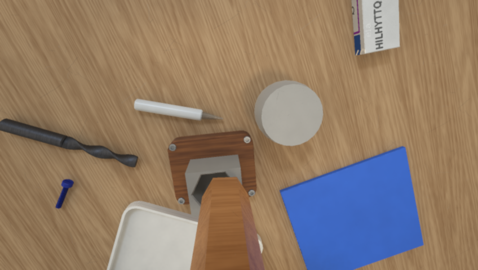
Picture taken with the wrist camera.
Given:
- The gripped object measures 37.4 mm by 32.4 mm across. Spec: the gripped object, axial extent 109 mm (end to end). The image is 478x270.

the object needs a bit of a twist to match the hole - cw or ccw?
ccw
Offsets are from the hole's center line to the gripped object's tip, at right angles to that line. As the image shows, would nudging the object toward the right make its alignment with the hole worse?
Yes
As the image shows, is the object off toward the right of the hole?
Yes
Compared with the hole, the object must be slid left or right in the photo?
Left
